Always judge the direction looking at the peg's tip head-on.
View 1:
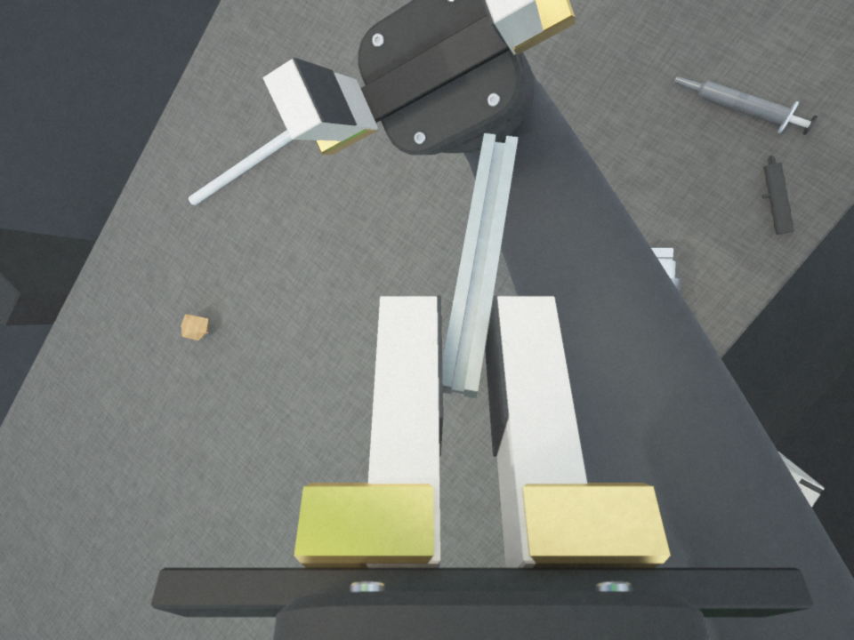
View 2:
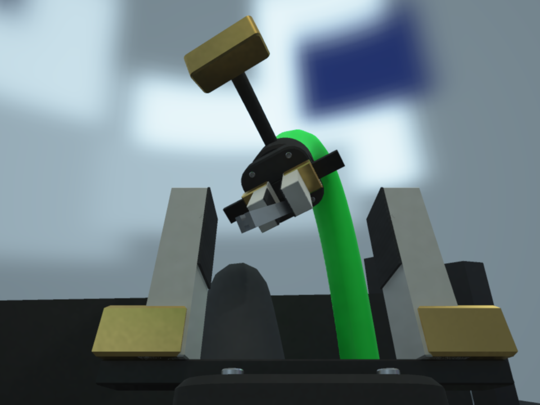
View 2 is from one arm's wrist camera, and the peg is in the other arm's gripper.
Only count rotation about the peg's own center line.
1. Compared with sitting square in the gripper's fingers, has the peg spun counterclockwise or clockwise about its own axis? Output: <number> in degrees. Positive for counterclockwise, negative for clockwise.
-3

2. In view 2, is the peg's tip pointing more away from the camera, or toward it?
toward
